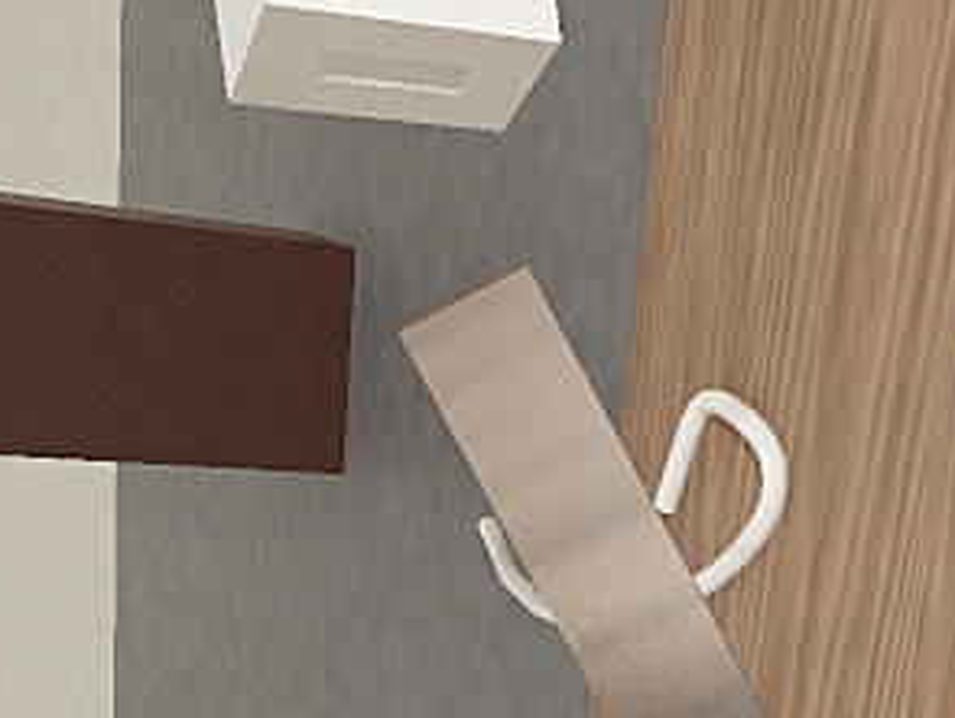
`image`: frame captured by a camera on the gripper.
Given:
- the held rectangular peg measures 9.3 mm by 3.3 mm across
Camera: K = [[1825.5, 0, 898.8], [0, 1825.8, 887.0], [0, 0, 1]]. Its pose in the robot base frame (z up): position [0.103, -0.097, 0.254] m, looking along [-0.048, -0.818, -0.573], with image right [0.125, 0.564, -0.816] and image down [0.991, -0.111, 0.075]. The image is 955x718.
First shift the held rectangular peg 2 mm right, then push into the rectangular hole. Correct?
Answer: No. That move goes the wrong way. Tilt the held rectangular peg's tail end 21° left and 8° to the near side, pivoting on its tip. Twist it 29° clockwise, as seen from its tail end. Move the held rectangular peg 2 mm left. Then guide it straight in.
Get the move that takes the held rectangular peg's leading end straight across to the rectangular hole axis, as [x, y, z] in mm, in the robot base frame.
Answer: [0.1, -0.6, 2.4]
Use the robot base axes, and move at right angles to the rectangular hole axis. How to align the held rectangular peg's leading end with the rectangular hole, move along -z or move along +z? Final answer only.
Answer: +z
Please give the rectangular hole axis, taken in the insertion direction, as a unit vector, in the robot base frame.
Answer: [-1.00, 0.00, 0.02]
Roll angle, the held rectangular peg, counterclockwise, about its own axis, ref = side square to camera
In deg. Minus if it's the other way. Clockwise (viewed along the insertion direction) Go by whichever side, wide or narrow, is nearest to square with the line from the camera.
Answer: 3
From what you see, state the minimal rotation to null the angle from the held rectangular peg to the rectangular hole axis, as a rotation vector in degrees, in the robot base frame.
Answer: [0, -23, -1]
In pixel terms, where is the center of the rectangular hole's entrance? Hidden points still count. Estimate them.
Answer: [393, 72]
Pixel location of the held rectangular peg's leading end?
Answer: [463, 297]
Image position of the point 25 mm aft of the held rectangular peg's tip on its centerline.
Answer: [650, 645]
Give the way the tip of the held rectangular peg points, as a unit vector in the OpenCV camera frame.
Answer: [-0.46, -0.87, -0.17]
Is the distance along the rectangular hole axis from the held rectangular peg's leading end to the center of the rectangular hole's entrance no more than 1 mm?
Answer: No
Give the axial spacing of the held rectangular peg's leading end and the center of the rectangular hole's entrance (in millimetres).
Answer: 15 mm
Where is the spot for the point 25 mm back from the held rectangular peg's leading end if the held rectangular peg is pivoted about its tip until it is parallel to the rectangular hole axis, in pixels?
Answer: [516, 680]
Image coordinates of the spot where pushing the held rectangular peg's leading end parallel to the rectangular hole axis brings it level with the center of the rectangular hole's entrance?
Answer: [433, 74]
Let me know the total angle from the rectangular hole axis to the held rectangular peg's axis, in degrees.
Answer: 23°
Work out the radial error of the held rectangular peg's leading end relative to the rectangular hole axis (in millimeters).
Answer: 2 mm
